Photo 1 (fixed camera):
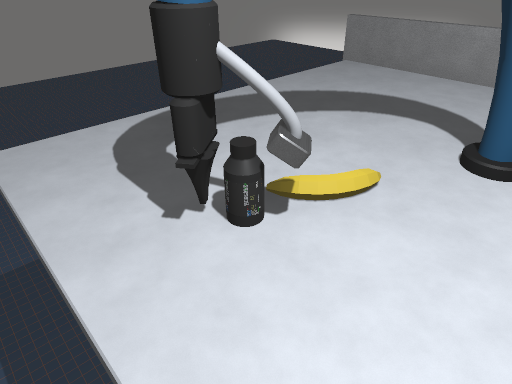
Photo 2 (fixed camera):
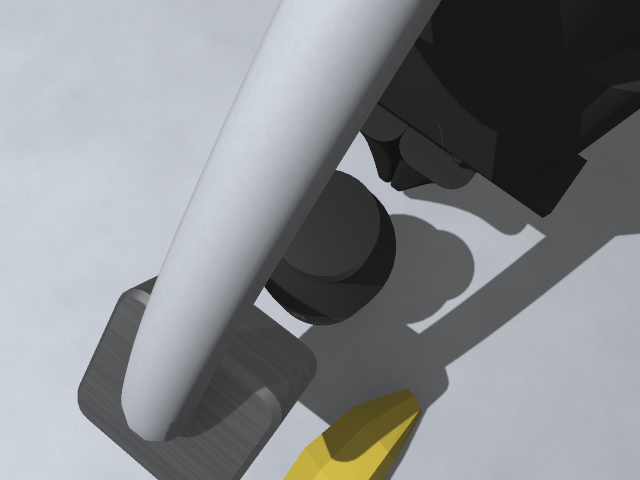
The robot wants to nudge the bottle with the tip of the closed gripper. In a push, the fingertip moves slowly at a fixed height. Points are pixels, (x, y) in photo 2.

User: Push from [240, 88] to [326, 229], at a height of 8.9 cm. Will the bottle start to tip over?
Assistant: Yes.
